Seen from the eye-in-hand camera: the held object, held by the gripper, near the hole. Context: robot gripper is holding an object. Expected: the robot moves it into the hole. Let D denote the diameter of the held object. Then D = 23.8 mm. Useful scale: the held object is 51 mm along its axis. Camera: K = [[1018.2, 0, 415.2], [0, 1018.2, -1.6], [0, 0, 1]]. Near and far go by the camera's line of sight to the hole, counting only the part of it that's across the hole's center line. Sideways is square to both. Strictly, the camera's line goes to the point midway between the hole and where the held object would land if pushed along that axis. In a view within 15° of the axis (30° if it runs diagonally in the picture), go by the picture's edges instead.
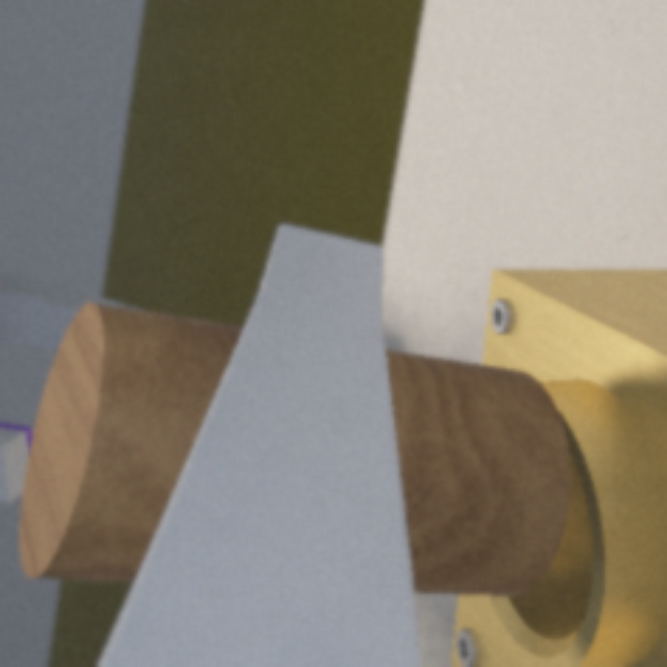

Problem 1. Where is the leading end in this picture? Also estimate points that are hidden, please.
(505, 477)
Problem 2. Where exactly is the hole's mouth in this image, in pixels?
(525, 523)
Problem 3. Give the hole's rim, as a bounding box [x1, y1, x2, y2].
[475, 414, 584, 641]
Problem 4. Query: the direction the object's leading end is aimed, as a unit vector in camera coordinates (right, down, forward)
[0.86, 0.28, 0.43]
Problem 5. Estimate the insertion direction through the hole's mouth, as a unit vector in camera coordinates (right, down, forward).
[0.90, 0.11, 0.43]
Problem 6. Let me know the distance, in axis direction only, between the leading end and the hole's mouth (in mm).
4.7
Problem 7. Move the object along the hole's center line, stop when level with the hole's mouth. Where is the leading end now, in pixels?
(539, 474)
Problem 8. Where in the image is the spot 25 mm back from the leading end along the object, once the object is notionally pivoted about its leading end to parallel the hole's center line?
(302, 498)
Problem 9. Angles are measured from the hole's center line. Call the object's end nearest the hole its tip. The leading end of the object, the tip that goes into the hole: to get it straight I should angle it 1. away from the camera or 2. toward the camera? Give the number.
2
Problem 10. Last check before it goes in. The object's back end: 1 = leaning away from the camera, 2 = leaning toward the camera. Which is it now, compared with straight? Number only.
2
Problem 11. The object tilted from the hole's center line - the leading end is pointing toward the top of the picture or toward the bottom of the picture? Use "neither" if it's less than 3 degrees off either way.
Down
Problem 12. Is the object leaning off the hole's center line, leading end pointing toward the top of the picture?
No
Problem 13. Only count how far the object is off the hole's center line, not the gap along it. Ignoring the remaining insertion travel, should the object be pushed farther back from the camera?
Yes.
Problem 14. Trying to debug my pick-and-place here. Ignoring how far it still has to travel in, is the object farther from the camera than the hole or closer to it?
Closer
